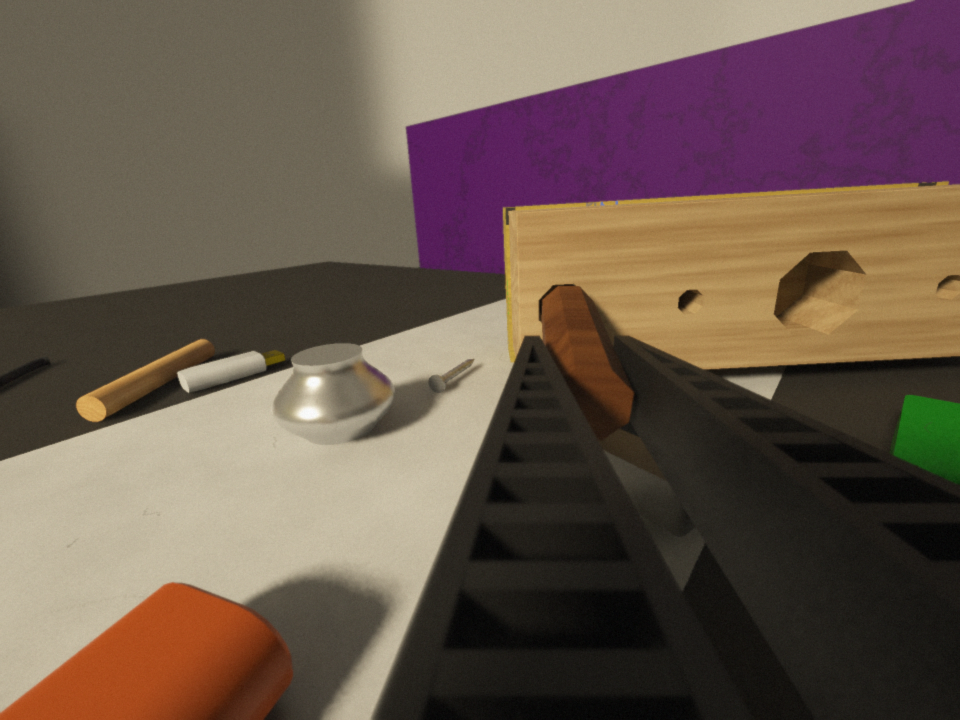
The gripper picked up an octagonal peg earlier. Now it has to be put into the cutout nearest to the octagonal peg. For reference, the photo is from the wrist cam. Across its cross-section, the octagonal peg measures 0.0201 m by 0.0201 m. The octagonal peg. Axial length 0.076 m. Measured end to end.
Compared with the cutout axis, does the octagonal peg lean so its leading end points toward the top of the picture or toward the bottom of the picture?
up
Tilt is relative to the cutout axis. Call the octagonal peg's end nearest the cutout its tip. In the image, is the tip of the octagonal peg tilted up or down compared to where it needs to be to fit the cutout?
up
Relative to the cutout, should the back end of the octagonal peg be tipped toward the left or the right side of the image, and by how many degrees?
Toward the right side, 6.3 degrees
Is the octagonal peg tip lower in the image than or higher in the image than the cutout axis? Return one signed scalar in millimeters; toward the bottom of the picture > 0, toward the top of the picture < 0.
-1
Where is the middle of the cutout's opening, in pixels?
(563, 308)
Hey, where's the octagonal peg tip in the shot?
(567, 310)
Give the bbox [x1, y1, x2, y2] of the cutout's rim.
[538, 283, 588, 333]
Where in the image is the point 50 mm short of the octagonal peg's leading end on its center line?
(579, 362)
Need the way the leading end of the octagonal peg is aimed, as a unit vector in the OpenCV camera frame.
[0.11, -0.41, 0.90]
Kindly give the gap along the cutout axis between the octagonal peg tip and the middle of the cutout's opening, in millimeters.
5 mm
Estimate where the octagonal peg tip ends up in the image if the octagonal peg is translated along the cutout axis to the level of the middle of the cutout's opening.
(564, 307)
